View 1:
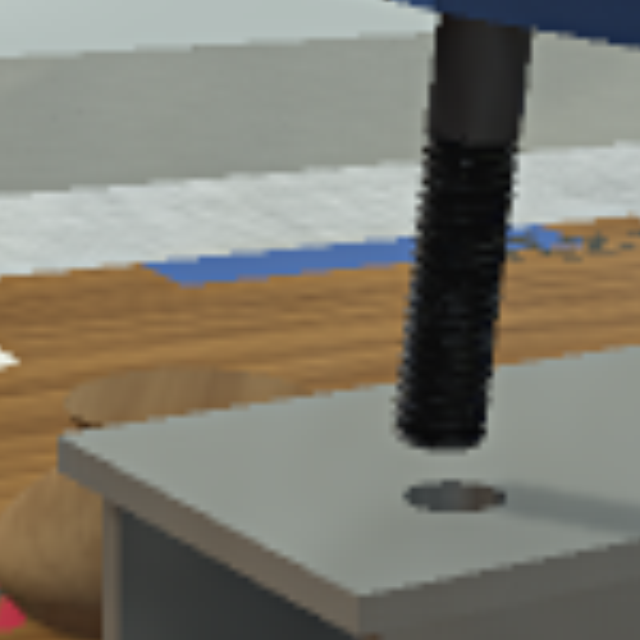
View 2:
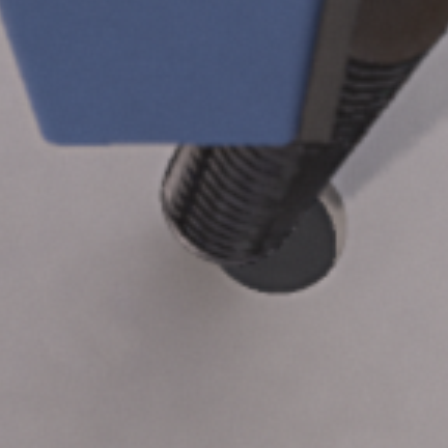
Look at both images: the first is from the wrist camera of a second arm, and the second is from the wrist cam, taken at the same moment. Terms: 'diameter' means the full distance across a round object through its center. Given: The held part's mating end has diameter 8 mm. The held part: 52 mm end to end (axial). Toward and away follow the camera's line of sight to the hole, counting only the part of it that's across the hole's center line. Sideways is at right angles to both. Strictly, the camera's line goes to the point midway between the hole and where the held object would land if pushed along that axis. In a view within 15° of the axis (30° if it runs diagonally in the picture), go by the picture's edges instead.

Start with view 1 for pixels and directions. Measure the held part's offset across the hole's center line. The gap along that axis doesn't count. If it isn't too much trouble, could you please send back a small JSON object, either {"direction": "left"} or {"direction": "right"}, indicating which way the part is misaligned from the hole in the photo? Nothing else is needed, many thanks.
{"direction": "left"}

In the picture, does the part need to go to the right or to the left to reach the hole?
It needs to go to the right.

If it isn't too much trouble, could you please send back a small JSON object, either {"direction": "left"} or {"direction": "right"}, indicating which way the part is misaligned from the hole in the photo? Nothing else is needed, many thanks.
{"direction": "left"}

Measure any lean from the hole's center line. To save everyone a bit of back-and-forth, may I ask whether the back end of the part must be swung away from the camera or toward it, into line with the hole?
Away

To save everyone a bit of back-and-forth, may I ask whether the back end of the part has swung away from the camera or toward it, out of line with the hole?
Toward

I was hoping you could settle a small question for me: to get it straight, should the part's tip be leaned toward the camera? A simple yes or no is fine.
Yes

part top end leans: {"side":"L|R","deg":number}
{"side":"R","deg":5}

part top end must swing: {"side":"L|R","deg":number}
{"side":"L","deg":5}

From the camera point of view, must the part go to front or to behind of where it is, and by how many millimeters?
To front, 3 mm
